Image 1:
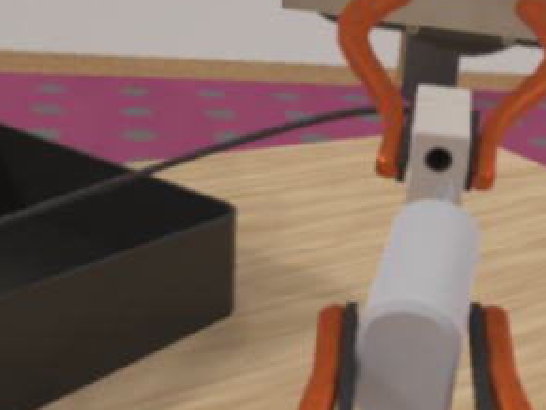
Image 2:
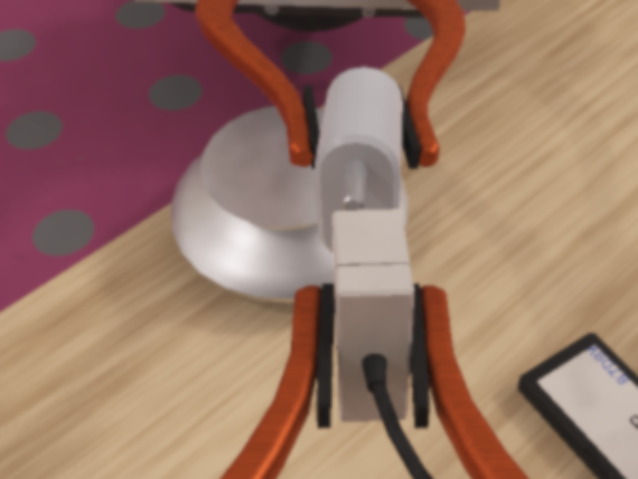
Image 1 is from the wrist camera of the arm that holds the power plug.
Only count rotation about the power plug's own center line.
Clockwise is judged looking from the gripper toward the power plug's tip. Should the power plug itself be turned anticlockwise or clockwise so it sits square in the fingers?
Anticlockwise
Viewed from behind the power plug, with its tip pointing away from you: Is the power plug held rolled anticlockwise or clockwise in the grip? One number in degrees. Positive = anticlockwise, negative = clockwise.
-5
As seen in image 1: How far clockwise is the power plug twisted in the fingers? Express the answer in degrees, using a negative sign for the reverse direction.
+5
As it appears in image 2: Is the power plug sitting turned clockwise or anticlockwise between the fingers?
Anticlockwise
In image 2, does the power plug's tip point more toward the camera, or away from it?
Toward
